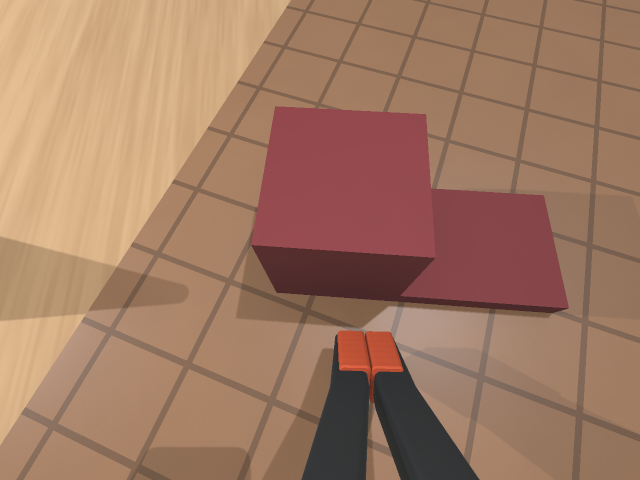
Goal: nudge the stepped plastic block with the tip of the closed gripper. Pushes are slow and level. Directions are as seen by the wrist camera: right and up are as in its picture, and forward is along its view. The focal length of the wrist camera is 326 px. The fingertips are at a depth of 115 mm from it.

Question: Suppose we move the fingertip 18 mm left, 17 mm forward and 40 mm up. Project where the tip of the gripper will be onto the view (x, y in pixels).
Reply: [312, 234]

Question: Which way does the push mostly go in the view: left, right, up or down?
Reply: up

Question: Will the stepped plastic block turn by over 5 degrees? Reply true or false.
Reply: true

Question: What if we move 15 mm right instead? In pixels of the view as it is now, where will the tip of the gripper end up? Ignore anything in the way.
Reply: [404, 346]
